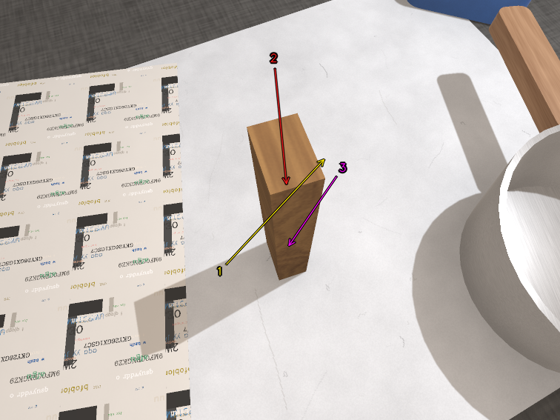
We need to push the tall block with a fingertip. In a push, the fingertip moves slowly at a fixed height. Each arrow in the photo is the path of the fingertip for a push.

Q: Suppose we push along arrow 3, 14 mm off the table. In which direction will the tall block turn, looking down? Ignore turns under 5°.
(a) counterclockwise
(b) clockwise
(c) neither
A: a
